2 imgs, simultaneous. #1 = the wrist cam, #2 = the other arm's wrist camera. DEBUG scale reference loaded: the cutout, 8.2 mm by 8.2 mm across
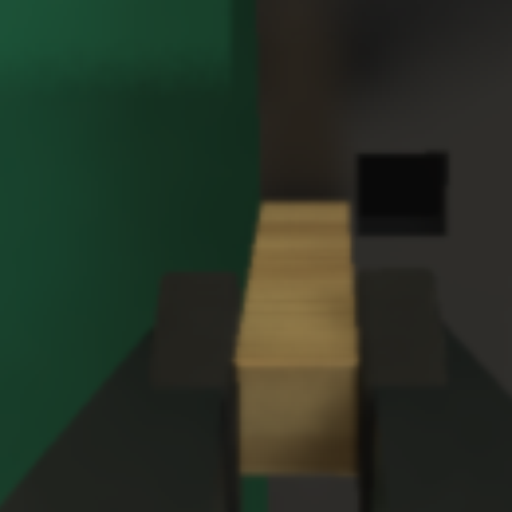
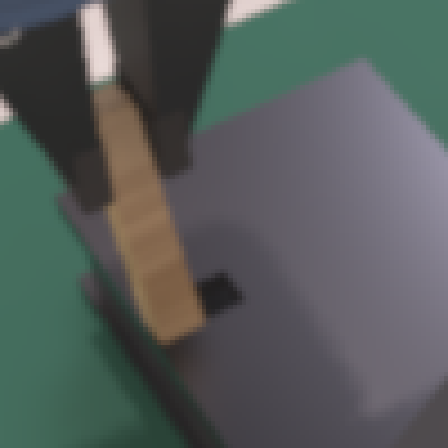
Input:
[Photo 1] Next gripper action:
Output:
Swing the gripped insert's back end 11 deg farther from the camera, pivoting on its tip. Shift the gripped insert 9.1 mm right and 2.8 mm closer to the camera. Then slide it straight in.
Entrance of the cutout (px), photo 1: (402, 195)
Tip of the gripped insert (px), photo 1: (305, 243)
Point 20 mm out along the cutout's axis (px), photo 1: (418, 295)
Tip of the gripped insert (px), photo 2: (174, 323)
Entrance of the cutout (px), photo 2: (214, 295)
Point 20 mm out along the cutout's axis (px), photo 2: (197, 214)
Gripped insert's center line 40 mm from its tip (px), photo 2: (110, 130)
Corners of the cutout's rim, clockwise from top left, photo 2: (181, 290), (224, 269), (247, 300), (203, 321)
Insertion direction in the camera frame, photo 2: [0.01, 0.67, 0.74]
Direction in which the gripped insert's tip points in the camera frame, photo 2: [0.13, 0.76, 0.63]
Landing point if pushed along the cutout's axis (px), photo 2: (176, 331)
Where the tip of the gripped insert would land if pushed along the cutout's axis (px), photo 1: (305, 232)
